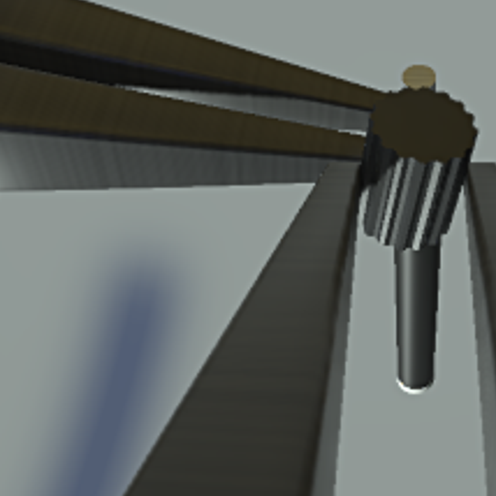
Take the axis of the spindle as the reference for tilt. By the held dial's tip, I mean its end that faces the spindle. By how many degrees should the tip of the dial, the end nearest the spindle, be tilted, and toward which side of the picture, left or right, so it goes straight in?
9.2° to the right
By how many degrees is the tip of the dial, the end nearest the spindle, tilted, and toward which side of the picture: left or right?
9.2° to the left
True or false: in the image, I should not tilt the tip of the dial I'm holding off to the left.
True
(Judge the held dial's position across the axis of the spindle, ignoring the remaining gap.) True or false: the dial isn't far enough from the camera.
True
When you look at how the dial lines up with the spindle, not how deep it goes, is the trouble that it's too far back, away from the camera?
No
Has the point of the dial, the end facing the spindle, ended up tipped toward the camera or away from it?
Toward the camera
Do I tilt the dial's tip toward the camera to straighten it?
No.
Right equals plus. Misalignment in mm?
-2.6 mm
